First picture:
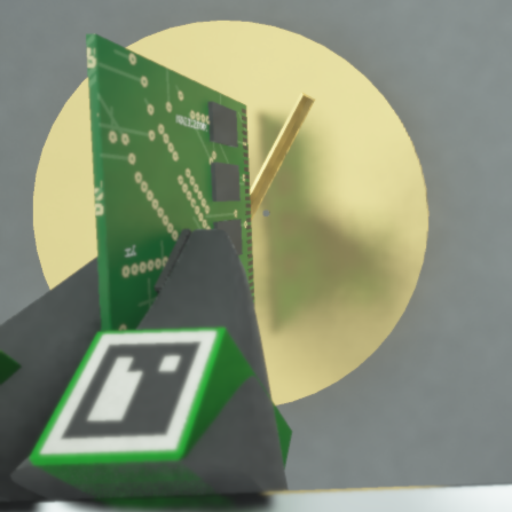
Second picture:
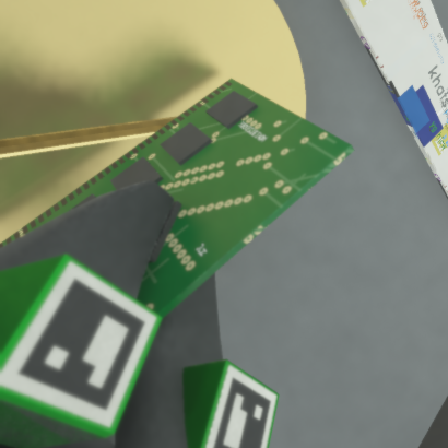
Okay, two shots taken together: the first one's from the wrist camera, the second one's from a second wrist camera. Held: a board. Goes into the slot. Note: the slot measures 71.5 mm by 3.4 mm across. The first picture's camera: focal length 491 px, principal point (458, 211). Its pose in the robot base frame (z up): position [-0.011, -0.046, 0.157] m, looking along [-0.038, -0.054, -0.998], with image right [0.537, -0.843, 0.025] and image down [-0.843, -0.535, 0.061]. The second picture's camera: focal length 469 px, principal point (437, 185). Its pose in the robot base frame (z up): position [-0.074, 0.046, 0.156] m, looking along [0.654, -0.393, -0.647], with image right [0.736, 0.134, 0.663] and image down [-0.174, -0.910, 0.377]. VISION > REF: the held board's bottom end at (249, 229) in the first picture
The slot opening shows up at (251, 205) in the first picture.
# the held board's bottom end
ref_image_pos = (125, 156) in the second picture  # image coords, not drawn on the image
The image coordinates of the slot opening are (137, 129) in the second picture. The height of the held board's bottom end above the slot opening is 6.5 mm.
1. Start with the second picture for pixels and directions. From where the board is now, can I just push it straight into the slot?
No. Twist the board 30° clockwise, as seen from its rear end. Shift the board 5.5 mm right and 4.2 mm up in the image. Then slide it straight in.

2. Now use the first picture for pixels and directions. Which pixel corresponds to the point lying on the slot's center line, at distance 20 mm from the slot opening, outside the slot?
(219, 208)

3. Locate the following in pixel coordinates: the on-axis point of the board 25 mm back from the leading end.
(208, 237)

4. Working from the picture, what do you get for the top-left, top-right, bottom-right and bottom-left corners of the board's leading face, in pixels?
(241, 110), (247, 110), (256, 347), (251, 347)

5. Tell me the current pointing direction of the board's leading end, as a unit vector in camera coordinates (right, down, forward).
[-0.04, -0.03, 1.00]

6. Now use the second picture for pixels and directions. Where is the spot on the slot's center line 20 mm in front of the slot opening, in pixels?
(157, 153)

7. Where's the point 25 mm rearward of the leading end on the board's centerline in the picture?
(154, 192)

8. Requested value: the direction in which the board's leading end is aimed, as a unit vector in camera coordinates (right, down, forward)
[-0.69, -0.37, 0.62]

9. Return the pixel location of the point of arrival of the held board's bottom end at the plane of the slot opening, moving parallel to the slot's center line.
(119, 149)

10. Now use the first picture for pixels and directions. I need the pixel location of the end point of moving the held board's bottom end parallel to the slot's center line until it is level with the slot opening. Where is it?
(257, 227)

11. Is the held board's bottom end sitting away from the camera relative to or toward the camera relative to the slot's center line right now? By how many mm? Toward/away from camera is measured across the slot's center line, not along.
Toward, 0.6 mm
